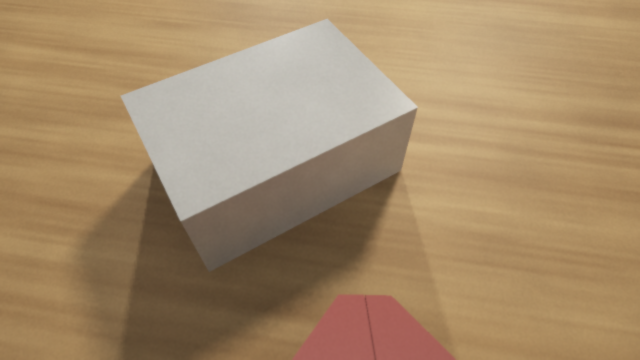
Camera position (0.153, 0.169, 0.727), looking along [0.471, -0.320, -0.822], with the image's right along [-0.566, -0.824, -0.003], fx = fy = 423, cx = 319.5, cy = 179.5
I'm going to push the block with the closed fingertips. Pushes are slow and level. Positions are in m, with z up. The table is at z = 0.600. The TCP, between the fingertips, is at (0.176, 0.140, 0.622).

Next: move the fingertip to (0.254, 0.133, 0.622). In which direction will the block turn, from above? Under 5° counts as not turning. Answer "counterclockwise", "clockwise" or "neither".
clockwise

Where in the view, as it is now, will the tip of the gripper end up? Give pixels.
(241, 106)

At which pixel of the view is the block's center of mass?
(272, 136)
